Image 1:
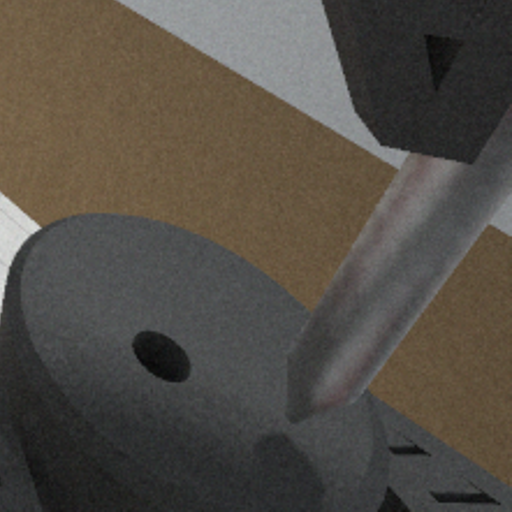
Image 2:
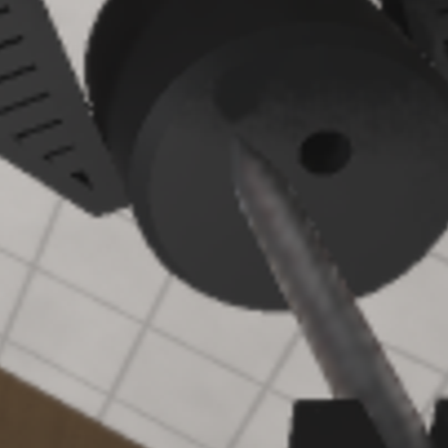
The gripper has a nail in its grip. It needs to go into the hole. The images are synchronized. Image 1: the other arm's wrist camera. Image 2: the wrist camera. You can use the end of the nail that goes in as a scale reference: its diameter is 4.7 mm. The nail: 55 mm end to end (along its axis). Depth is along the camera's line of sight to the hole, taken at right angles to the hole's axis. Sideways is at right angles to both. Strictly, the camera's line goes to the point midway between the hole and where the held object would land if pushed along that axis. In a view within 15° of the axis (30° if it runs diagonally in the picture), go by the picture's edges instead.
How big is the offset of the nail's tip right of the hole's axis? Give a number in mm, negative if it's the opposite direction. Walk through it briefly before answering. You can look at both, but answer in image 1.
Tip at (291, 419), hole at (161, 355)
Gap along the axis ≈ 1.7 mm
Pushed straight in, it lands at (285, 430)
Its miss has a component of 145.8 px right
Scale that way ≈ 14.87 px/mm
Offset = 145.8 / 14.87 = 9.8 mm
Answer: 9.8
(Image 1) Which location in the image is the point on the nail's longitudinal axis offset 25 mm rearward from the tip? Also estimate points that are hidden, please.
(424, 221)
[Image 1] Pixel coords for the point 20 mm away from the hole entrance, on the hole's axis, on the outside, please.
(213, 210)
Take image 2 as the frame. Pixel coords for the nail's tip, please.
(235, 137)
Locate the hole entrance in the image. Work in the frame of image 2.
(325, 152)
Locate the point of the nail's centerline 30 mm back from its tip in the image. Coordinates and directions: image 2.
(375, 406)
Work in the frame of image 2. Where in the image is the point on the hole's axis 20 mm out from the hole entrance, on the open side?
(435, 313)
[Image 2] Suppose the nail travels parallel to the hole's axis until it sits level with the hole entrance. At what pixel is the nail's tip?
(229, 126)
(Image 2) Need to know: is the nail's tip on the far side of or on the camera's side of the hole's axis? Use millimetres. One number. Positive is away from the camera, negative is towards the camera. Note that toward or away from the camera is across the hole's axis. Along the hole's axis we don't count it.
-7.5
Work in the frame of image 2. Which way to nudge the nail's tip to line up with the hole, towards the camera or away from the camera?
Away
